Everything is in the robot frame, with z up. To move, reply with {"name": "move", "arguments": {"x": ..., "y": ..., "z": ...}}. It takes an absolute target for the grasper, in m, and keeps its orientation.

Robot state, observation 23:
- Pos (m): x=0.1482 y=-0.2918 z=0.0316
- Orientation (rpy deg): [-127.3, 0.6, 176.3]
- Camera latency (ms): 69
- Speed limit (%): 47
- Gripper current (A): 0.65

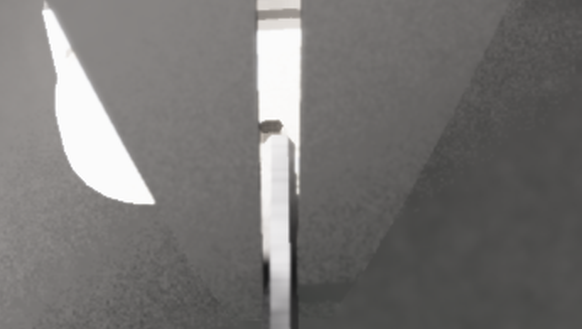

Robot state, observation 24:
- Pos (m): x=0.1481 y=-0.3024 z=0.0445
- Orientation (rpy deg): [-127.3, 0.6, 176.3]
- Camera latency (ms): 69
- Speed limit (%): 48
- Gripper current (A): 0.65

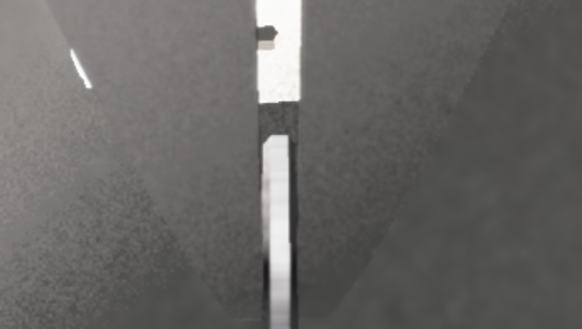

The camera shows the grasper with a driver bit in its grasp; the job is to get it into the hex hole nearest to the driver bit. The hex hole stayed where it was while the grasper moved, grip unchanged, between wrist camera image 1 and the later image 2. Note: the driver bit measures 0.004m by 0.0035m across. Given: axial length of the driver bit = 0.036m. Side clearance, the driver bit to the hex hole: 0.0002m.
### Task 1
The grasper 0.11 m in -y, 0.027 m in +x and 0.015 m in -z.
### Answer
{"name": "move", "arguments": {"x": 0.1751, "y": -0.4124, "z": 0.0295}}
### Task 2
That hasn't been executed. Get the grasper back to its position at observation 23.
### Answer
{"name": "move", "arguments": {"x": 0.1482, "y": -0.2918, "z": 0.0316}}
